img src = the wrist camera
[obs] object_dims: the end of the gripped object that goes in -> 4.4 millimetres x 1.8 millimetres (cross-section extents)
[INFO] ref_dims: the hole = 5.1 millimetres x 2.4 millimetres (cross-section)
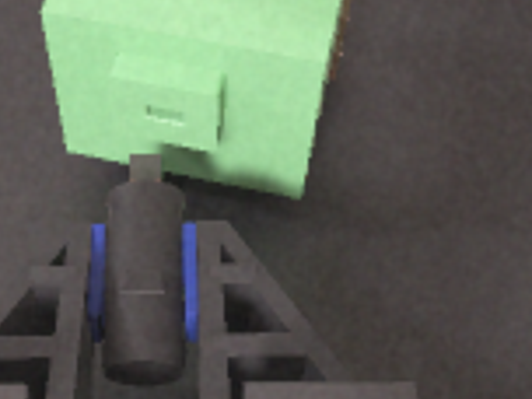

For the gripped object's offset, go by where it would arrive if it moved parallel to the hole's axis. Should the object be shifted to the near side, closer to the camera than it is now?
Yes

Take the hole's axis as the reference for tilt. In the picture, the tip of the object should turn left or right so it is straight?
right

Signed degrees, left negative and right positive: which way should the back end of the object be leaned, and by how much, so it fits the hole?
-14.2°

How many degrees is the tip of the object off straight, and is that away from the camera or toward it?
3.9°, away from the camera

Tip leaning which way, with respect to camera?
Away from the camera.
